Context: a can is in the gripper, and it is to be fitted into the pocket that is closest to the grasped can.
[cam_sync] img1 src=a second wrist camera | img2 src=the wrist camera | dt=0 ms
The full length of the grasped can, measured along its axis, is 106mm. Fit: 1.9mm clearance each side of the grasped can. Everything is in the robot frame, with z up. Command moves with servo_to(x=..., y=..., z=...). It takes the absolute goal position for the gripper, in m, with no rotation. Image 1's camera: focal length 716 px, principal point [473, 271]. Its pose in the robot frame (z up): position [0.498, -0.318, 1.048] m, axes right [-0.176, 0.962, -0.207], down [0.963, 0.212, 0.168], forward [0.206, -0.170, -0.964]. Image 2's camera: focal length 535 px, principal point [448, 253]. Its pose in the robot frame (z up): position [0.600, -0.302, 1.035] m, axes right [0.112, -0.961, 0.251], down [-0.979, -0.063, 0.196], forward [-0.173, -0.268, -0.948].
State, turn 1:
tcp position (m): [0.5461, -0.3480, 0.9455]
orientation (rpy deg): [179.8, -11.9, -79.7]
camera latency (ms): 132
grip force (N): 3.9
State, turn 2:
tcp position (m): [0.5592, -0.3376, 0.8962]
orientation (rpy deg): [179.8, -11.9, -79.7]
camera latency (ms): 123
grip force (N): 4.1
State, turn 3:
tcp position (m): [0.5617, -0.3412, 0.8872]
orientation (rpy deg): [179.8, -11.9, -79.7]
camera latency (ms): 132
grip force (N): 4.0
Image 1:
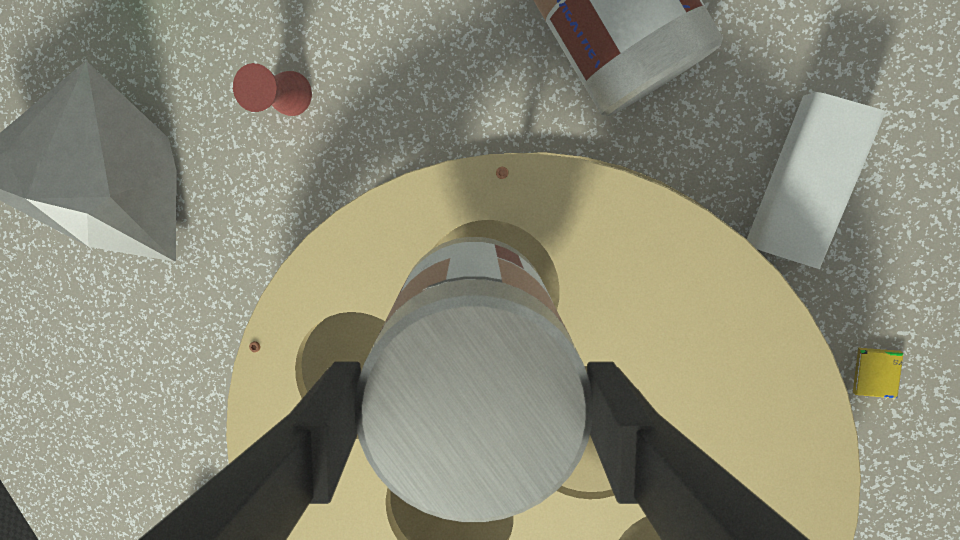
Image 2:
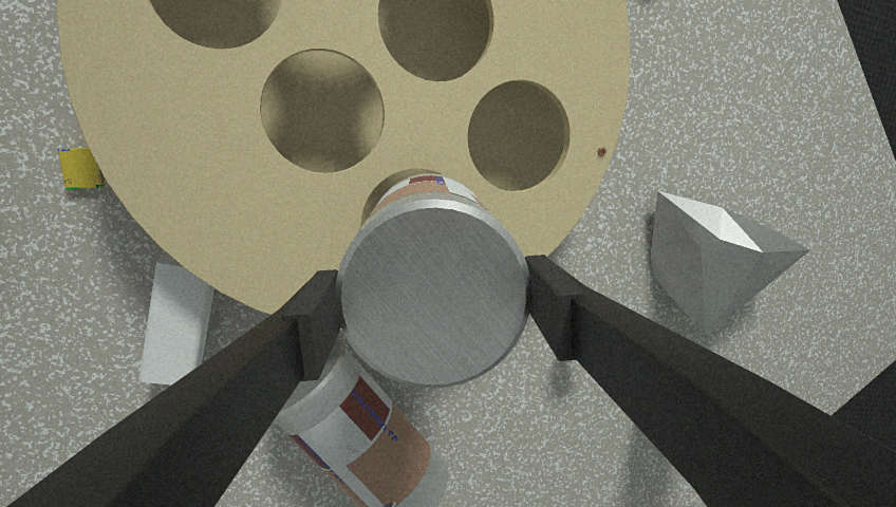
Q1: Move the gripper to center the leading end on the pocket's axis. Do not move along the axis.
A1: servo_to(x=0.5607, y=-0.3414, z=0.8872)
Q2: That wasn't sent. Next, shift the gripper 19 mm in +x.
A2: servo_to(x=0.5807, y=-0.3412, z=0.8872)
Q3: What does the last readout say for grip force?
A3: 4.0 N
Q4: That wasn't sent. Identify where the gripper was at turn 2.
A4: [0.5592, -0.3376, 0.8962]
